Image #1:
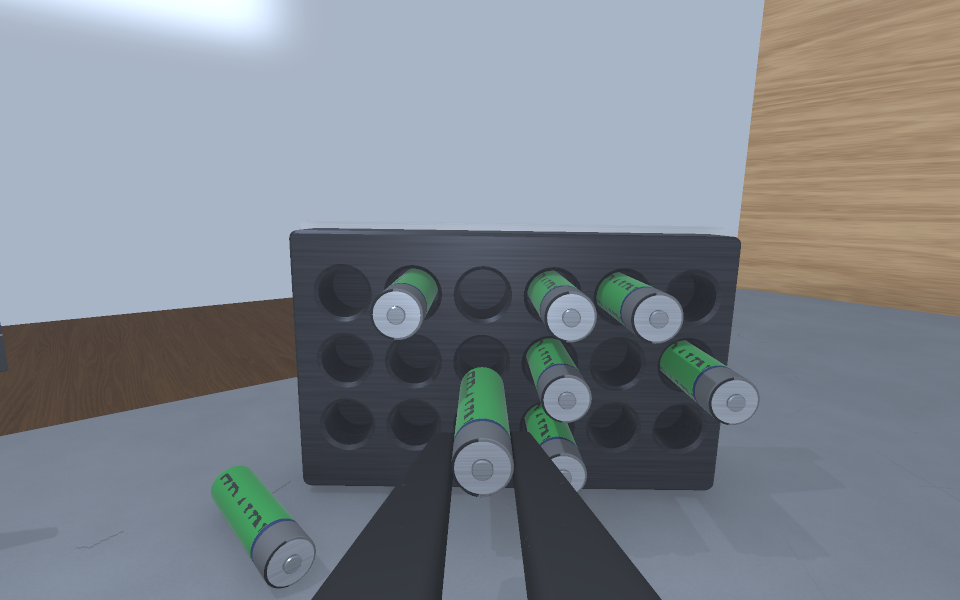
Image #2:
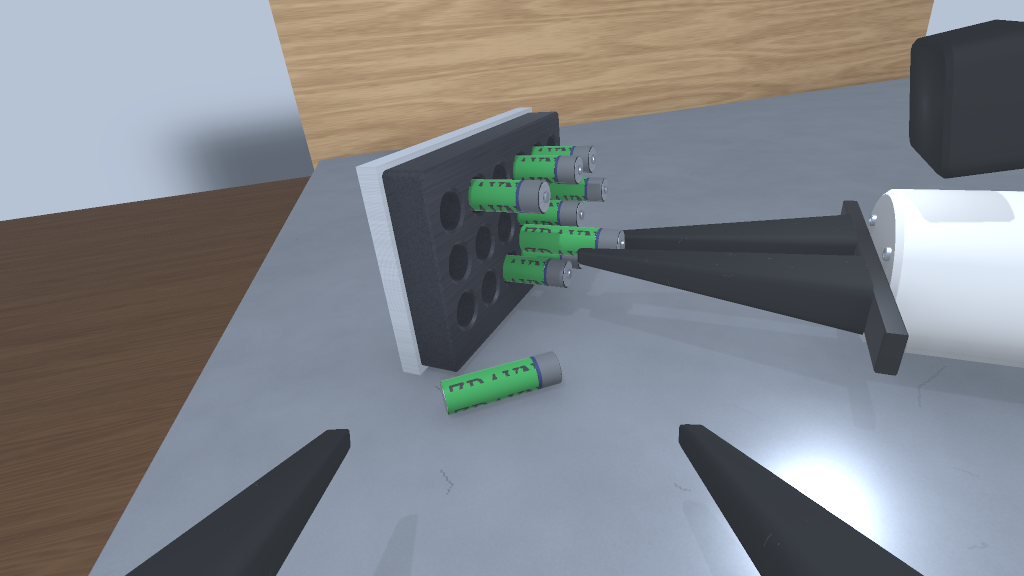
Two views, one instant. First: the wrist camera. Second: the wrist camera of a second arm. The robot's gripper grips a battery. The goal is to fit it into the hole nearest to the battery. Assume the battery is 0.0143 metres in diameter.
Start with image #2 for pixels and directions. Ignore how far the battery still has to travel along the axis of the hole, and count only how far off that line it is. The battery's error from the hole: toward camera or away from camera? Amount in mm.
Away from camera, 2 mm.

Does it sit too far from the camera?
Yes.
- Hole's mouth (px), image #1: (481, 362)
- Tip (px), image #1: (482, 387)
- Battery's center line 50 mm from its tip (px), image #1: (482, 468)
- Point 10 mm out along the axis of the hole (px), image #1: (481, 372)
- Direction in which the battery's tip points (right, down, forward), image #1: [0.00, -0.18, 0.98]
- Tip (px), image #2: (524, 237)
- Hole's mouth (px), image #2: (506, 226)
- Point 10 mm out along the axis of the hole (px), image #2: (524, 227)
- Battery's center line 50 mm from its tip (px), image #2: (621, 244)
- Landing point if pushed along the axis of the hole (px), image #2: (507, 236)
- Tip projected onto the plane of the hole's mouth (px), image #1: (481, 377)
